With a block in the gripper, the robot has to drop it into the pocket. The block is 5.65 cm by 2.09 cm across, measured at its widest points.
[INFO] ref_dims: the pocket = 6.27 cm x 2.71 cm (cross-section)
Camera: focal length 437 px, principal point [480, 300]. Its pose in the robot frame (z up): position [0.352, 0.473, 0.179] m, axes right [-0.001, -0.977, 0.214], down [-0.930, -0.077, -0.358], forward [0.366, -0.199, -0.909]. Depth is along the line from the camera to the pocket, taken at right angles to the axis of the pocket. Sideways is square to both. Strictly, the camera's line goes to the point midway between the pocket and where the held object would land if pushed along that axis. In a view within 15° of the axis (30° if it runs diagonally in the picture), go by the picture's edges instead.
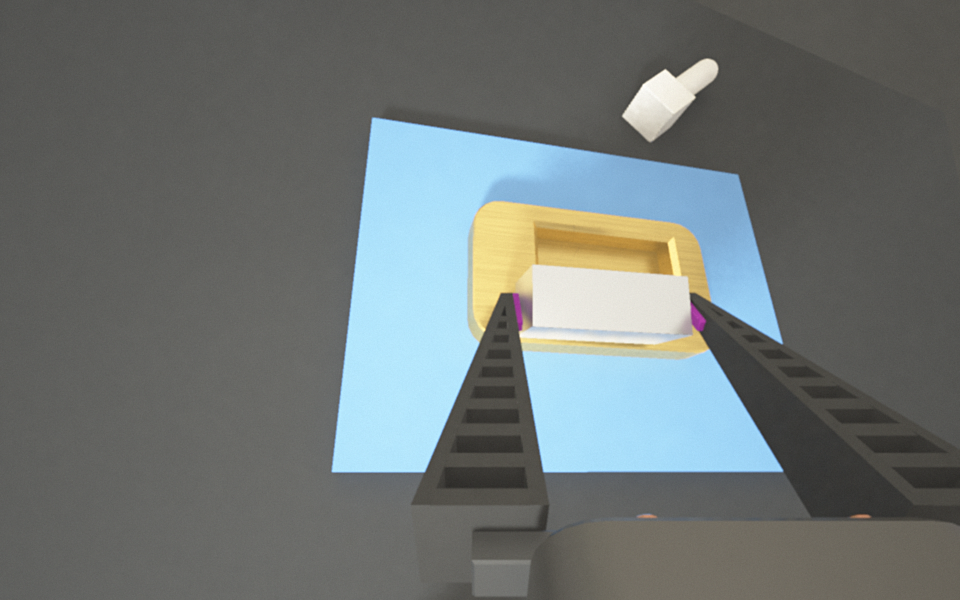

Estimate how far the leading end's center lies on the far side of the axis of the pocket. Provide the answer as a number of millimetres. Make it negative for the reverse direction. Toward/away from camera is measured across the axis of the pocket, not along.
-28.4
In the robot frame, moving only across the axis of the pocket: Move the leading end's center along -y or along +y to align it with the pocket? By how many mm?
14.9 mm -y
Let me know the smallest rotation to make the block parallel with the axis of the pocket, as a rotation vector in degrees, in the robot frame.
[3, 8, 0]
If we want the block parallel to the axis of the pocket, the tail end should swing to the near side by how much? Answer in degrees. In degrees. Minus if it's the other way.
-7.3
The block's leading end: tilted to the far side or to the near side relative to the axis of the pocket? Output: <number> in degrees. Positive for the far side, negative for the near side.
7.3
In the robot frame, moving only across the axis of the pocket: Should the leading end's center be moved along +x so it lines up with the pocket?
Yes
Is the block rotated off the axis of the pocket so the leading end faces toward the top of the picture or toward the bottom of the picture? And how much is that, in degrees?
4.3° up
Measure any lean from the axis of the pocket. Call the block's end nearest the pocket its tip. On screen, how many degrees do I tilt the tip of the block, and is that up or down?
4.3°, down
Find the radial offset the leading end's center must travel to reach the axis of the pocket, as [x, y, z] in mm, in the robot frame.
[26.2, -14.9, 0.0]
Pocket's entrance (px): [610, 260]
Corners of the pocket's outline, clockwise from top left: [538, 224], [670, 240], [680, 296], [541, 283]
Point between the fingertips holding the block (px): [597, 297]
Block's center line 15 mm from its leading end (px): [602, 305]
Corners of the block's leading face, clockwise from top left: [515, 283], [651, 293], [654, 344], [515, 337]
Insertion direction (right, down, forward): [-0.21, 0.36, 0.91]
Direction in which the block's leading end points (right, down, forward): [-0.17, 0.23, 0.96]
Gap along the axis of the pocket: 2.9 mm
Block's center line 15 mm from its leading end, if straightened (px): [604, 300]
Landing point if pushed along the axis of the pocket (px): [582, 316]
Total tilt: 8.5°
